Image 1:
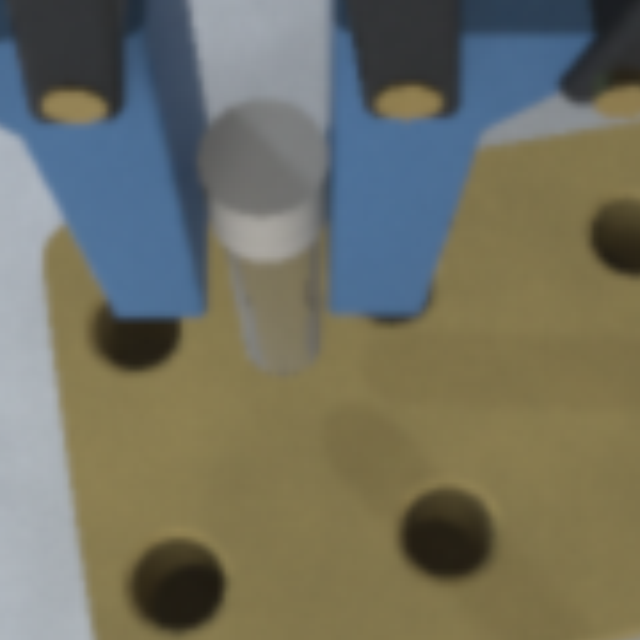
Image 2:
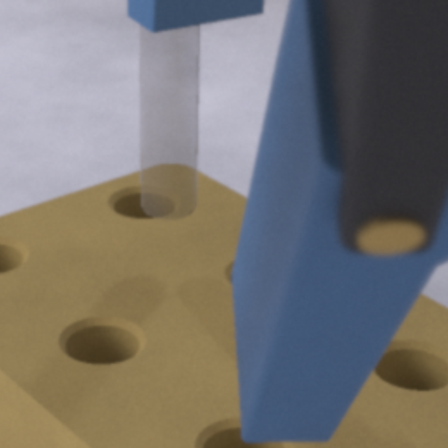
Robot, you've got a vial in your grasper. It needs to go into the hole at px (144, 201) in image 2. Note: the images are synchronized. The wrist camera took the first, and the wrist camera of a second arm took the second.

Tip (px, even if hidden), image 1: [283, 340]
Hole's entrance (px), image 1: [136, 325]
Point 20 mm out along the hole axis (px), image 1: [116, 273]
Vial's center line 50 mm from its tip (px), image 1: [265, 178]
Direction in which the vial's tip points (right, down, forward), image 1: [-0.01, 0.41, 0.91]
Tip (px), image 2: [168, 208]
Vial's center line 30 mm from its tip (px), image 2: [169, 57]
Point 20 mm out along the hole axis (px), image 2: [144, 112]
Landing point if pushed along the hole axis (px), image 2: [168, 253]
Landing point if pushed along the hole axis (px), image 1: [285, 362]

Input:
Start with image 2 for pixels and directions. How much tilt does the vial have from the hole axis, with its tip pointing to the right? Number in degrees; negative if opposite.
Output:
0.6

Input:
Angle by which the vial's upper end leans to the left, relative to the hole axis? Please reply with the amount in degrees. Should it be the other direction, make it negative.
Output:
0.6

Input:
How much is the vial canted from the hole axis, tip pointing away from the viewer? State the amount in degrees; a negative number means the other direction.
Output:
-0.4

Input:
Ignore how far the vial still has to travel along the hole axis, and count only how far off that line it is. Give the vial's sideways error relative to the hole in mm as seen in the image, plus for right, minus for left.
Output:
+5 mm

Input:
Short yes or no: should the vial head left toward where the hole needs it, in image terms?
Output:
Yes

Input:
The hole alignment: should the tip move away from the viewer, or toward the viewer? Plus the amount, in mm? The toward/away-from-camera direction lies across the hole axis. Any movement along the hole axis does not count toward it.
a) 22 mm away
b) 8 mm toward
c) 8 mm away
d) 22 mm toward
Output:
a

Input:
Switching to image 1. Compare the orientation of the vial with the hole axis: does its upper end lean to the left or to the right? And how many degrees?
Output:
Left, 0.7 deg
